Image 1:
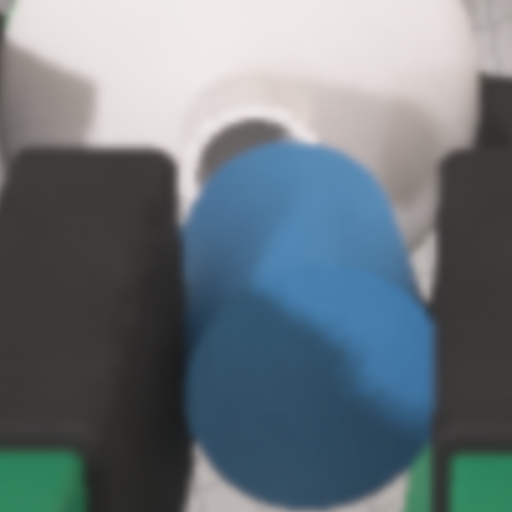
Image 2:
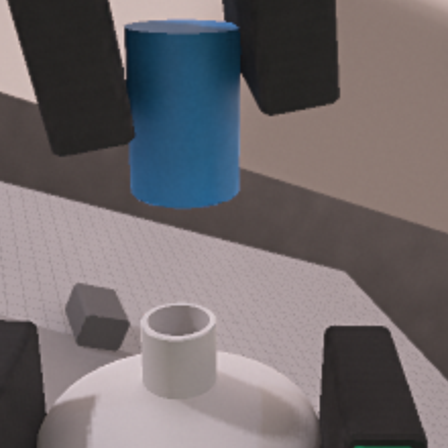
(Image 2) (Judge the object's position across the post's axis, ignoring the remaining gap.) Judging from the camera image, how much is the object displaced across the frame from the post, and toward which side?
1.3 mm toward the right
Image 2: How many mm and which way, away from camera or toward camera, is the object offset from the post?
1.7 mm away from the camera.
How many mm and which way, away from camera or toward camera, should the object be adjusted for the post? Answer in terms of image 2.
1.7 mm toward the camera.
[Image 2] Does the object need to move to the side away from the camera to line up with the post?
No
